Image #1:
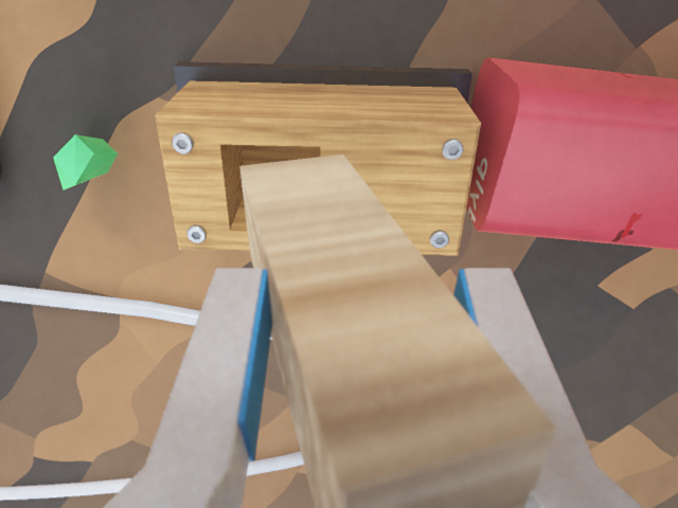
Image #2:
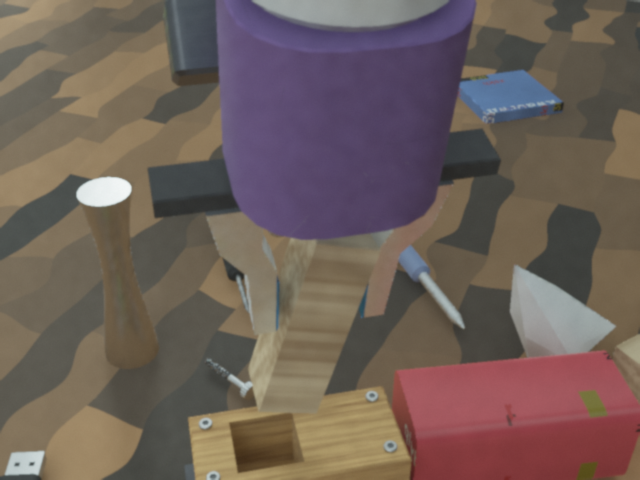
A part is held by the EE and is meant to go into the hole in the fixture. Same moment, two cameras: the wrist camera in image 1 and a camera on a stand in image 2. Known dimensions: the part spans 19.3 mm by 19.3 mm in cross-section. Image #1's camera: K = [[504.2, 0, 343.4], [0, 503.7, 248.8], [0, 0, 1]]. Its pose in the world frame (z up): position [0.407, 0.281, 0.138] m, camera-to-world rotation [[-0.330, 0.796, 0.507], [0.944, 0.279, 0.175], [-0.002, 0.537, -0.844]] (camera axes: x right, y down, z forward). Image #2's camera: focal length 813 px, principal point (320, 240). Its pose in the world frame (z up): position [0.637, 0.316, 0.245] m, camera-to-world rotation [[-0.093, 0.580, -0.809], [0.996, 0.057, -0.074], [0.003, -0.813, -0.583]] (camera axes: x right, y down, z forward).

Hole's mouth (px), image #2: (265, 441)

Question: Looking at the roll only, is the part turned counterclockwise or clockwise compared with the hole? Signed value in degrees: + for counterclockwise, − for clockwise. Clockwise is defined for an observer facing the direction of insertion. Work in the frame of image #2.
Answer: 1

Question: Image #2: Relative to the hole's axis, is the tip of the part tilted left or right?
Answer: Left

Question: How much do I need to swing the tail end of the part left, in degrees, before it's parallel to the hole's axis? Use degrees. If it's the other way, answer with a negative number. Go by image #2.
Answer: 16
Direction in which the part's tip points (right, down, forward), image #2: [-0.28, 0.82, 0.50]

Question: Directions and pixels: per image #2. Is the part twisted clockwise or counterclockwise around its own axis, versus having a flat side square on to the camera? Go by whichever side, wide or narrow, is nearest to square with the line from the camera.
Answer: Counterclockwise
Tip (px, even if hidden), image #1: (295, 205)
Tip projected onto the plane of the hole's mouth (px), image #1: (301, 170)
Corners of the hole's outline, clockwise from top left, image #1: (219, 144), (320, 146), (320, 232), (229, 231)
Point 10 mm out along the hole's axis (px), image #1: (267, 211)
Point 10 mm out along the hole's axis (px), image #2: (264, 420)
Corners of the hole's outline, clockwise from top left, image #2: (228, 422), (291, 412), (304, 461), (237, 473)
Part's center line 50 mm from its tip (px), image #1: (385, 401)
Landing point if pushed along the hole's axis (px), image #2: (282, 426)

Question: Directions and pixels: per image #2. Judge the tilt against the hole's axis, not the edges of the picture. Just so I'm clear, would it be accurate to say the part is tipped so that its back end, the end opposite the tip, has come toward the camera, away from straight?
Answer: No

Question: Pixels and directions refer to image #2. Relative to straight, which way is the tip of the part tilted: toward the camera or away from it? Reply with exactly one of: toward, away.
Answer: toward
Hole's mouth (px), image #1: (272, 191)
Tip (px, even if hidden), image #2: (281, 391)
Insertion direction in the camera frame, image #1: [0.00, -0.54, 0.84]

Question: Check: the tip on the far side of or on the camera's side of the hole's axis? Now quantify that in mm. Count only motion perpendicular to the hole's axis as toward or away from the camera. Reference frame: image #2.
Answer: Far side, 6.0 mm

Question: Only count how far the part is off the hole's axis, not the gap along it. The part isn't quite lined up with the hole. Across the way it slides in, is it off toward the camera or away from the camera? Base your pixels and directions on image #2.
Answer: away
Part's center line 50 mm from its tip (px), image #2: (325, 268)
